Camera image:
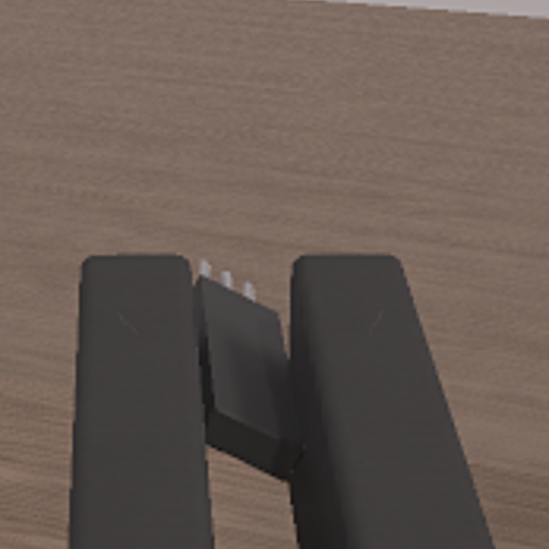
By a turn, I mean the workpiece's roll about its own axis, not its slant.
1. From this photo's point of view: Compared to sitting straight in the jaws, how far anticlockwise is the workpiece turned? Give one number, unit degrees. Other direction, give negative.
-28.5
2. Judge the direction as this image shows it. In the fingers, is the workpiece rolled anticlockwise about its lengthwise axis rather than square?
no
